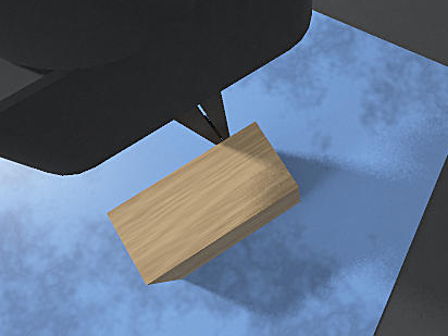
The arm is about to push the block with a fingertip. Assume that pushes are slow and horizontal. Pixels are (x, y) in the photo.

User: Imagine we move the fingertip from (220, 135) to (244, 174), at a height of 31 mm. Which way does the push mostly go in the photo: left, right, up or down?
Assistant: down

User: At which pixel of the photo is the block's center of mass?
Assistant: (215, 206)

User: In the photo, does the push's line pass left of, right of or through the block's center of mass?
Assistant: Right of it

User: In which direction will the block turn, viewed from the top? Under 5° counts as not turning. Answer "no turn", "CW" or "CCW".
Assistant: CW
